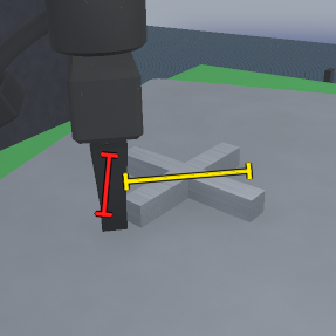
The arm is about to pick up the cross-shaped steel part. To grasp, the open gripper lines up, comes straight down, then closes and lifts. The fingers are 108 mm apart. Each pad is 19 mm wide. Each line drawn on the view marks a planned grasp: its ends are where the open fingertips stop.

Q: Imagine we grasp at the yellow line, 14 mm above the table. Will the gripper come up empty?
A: No.
